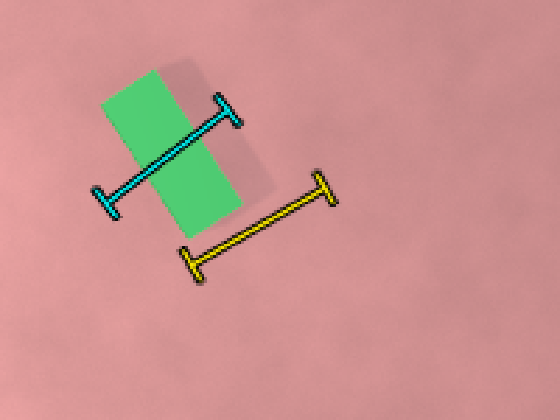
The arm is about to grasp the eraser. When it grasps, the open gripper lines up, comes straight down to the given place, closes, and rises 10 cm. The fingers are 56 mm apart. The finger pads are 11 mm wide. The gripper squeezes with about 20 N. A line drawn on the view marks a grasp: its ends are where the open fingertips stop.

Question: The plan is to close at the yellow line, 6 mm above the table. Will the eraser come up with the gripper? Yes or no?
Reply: No
